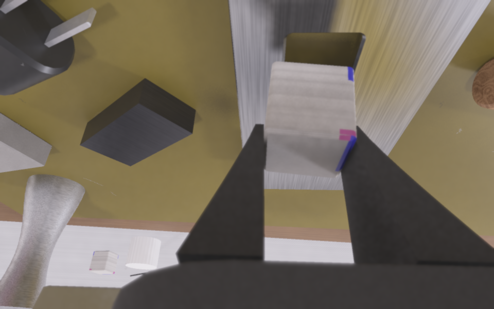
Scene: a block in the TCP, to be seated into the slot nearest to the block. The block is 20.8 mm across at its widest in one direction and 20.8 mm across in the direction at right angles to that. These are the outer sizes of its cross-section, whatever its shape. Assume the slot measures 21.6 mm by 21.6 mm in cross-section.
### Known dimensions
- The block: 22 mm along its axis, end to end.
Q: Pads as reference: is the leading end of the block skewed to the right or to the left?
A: Right
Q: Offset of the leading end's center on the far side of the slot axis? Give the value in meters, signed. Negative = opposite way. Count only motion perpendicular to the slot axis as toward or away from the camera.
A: -0.0039
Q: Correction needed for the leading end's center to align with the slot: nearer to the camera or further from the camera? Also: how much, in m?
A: Further, 0.0039 m
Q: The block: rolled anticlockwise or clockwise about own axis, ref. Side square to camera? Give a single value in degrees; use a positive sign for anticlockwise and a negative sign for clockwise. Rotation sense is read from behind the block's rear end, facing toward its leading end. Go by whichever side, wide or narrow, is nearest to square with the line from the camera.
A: -6
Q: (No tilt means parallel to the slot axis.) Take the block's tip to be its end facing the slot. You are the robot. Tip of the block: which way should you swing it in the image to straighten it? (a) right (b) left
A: b
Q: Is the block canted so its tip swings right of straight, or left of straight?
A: Right
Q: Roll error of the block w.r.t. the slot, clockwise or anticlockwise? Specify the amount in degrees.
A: Clockwise, 1°
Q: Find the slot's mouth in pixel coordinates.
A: (319, 63)
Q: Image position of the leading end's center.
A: (307, 88)
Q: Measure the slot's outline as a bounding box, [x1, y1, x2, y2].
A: [282, 34, 364, 86]
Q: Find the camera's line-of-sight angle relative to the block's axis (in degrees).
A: 49°
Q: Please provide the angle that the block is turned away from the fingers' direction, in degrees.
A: 18°
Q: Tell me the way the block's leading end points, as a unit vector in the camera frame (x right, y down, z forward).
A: [0.12, -0.86, 0.49]
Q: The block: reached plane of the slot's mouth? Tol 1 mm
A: No
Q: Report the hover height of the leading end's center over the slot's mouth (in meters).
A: 0.0130 m
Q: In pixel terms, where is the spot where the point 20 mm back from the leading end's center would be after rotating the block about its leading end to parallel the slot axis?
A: (312, 150)
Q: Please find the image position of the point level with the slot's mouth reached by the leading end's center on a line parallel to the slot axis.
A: (305, 55)
